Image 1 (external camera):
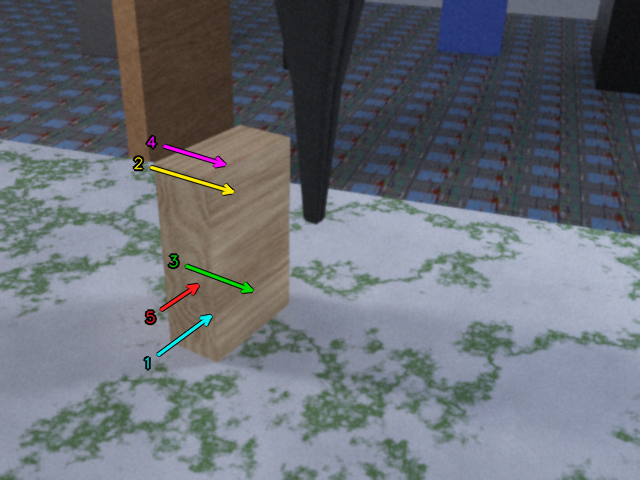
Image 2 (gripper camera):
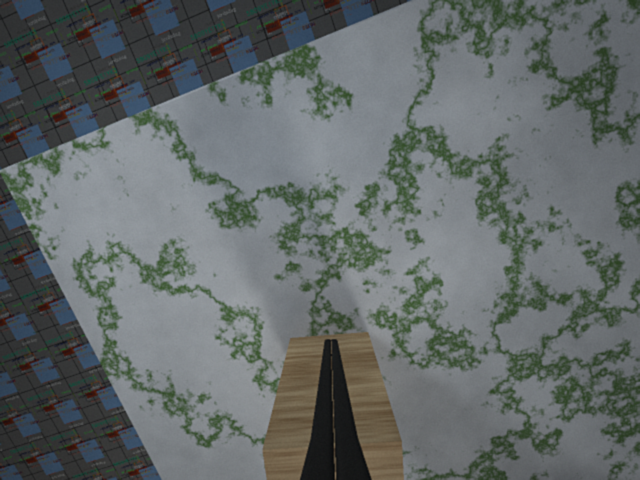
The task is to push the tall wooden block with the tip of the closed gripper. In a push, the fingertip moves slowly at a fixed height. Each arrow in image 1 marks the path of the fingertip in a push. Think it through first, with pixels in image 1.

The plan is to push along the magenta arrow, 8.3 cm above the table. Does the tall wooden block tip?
Center of mass: [229, 241]
Path: [164, 146] to [223, 164]
The push is 8.3 cm up, and the edge of the base is 1.4 cm past the center of mass.
Tipping takes table friction over about 0.2, and most tables have more.
Answer: Yes
